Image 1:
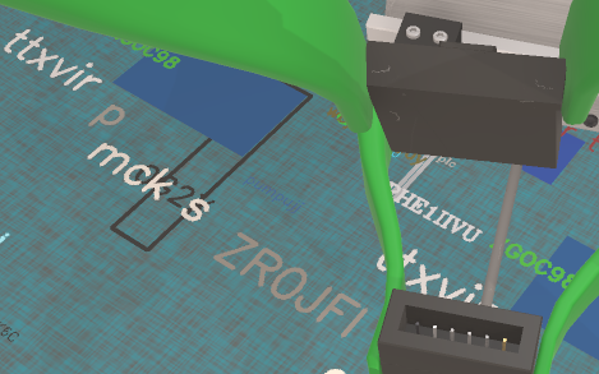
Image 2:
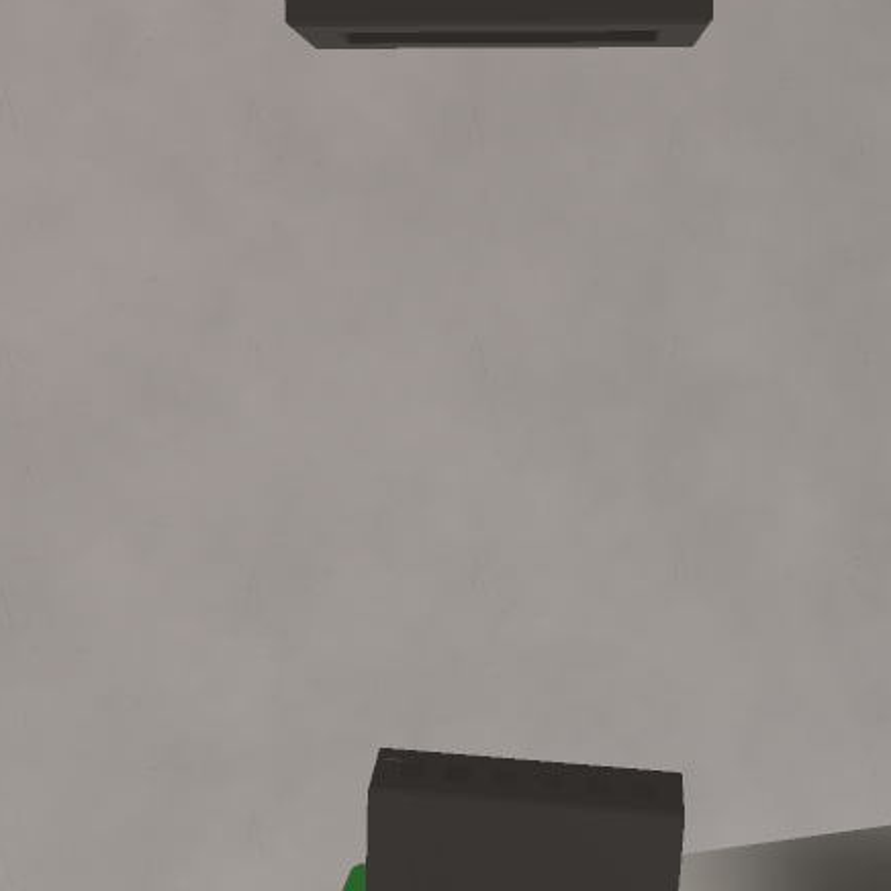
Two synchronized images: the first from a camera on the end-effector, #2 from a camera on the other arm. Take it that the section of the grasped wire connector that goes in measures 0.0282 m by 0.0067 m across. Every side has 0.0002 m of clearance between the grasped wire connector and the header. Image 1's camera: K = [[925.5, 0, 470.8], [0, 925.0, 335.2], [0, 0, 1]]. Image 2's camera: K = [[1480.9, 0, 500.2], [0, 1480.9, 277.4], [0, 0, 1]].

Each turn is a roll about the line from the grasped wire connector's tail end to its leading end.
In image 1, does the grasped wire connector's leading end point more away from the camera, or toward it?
Away
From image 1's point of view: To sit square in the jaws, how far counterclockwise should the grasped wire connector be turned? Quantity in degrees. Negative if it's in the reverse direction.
10.8
